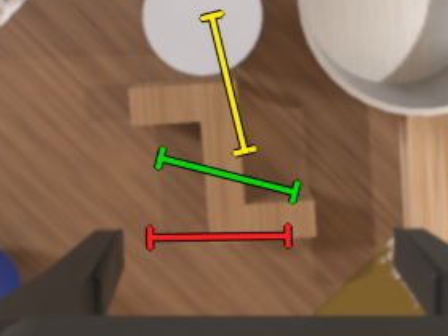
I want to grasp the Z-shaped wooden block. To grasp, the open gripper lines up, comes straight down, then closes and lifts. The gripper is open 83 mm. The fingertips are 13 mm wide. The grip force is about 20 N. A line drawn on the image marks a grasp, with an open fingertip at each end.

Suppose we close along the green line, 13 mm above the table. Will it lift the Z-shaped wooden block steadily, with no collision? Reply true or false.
false
